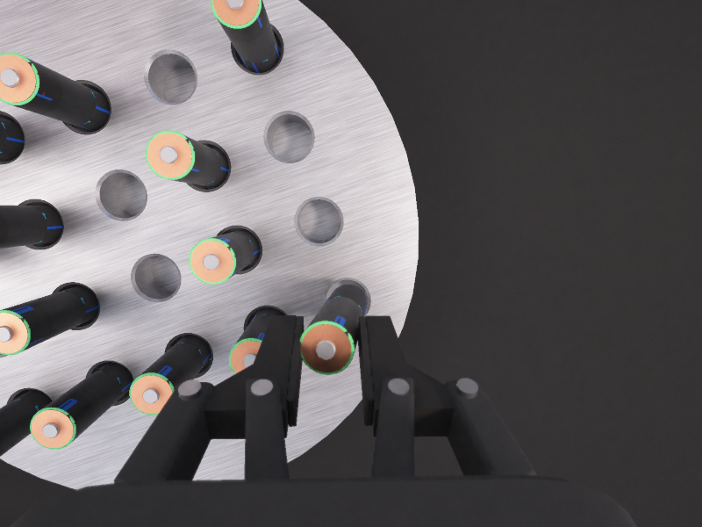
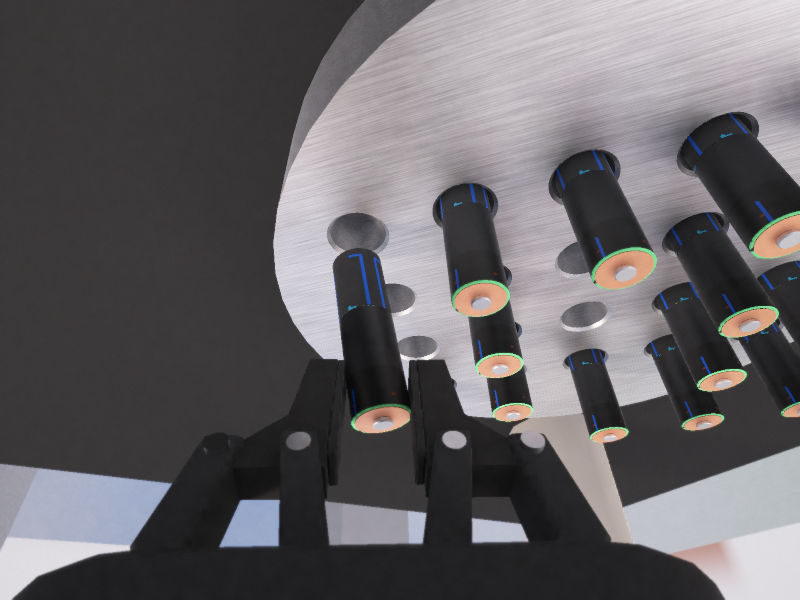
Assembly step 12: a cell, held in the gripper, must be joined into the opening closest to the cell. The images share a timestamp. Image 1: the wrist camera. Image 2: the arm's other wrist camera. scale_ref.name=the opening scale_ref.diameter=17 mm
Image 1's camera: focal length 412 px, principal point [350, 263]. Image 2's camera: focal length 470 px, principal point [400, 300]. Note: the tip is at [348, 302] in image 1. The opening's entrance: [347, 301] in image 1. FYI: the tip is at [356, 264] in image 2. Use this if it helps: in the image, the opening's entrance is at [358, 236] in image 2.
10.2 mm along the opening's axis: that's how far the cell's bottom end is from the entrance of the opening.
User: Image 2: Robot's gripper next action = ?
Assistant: Swing the cell's back end 9 degrees left, pivoting on its tip. Move the cell 2 mm toward the camera. Then guide it straight in.
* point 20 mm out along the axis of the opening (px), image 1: [349, 314]
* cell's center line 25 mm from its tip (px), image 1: [339, 321]
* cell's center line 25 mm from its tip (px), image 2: [368, 332]
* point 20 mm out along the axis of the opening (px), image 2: [355, 285]
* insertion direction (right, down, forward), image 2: [-0.02, -0.78, 0.63]
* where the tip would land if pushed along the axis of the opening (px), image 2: [357, 240]
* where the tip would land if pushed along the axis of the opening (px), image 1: [347, 296]
